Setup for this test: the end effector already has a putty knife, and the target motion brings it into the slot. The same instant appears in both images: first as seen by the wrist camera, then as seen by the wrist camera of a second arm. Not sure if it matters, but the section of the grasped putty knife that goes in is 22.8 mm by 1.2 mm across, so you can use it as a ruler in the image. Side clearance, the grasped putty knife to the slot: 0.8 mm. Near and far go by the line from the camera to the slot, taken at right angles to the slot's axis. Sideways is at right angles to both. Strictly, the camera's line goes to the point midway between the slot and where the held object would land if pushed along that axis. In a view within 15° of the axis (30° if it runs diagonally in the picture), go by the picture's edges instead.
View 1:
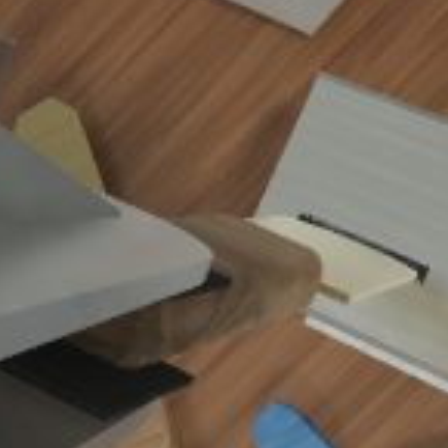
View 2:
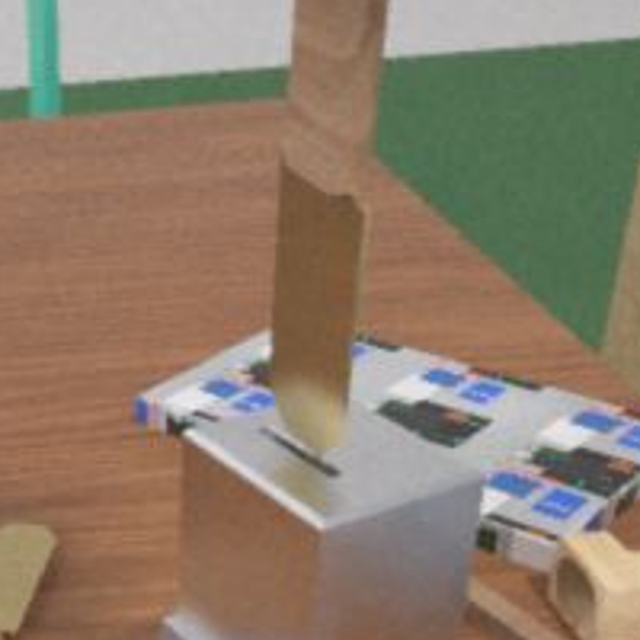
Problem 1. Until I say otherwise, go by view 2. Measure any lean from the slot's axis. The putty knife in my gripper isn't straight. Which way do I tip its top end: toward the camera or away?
Away from the camera.
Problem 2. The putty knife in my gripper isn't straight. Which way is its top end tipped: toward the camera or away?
Toward the camera.
